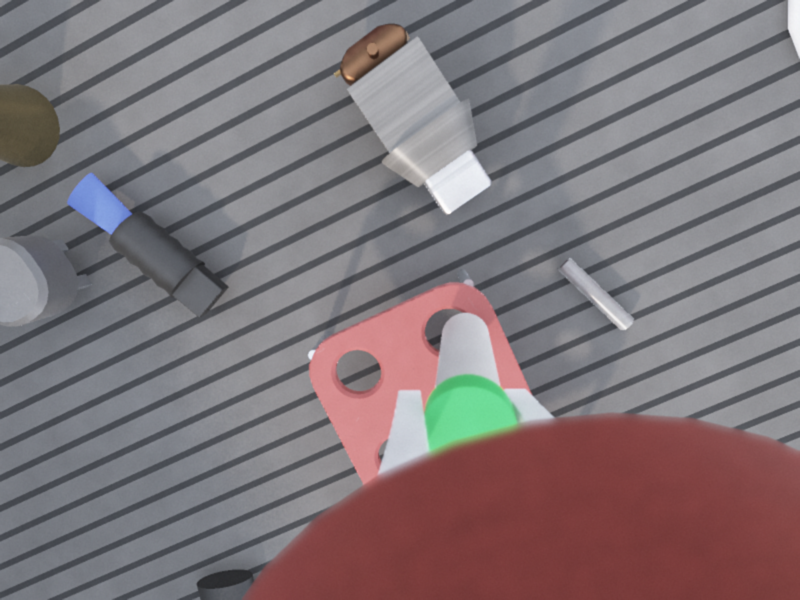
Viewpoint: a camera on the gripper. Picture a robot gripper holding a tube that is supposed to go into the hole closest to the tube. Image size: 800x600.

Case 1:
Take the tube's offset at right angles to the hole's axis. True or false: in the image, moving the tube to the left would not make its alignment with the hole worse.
True
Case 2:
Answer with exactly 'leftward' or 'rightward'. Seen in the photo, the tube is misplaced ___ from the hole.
rightward
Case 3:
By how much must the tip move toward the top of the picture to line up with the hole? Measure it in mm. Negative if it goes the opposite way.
-0.2
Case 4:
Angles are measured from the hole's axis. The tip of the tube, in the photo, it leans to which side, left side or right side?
right
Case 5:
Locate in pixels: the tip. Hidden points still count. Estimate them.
(465, 335)
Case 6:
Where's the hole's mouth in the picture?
(448, 332)
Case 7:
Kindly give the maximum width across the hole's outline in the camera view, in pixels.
48 px
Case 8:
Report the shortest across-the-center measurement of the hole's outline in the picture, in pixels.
46 px
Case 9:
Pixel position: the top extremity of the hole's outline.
(449, 309)
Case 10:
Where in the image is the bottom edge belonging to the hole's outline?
(448, 355)
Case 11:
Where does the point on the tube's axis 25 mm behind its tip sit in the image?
(465, 350)
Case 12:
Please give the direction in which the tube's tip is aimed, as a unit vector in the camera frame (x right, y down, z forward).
[0.11, -0.18, 0.98]
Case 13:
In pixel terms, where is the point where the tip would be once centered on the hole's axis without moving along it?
(449, 335)
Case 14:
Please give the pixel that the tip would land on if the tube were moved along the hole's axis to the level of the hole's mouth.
(464, 332)
